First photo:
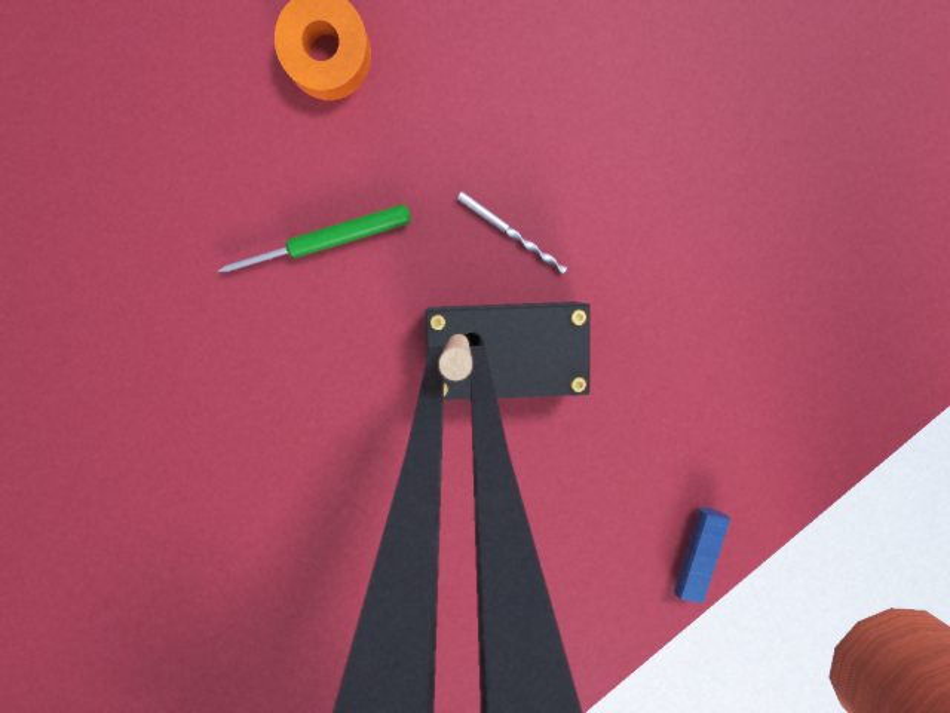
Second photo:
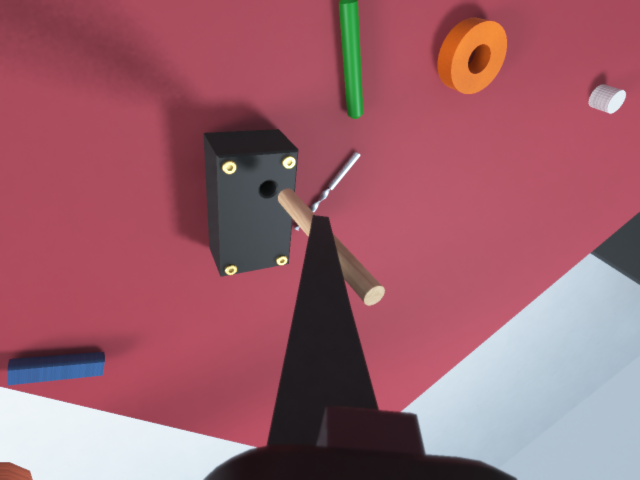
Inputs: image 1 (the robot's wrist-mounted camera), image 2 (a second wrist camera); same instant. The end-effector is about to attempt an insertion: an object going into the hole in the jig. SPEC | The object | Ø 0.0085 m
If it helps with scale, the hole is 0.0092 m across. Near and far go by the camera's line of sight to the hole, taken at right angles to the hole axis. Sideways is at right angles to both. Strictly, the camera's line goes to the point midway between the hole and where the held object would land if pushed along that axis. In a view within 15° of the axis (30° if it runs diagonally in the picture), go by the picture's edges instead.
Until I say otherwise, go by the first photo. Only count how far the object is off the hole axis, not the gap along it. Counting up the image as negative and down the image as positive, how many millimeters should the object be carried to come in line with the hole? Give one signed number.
+1.7 mm
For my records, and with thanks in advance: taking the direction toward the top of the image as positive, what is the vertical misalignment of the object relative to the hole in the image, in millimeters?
+1.7 mm
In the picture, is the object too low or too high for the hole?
It's too high in the picture.
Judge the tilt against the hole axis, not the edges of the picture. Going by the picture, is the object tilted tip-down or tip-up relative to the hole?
tip-down
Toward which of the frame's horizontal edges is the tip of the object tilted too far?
Toward the bottom edge
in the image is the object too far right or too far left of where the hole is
too far left
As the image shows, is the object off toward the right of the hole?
No
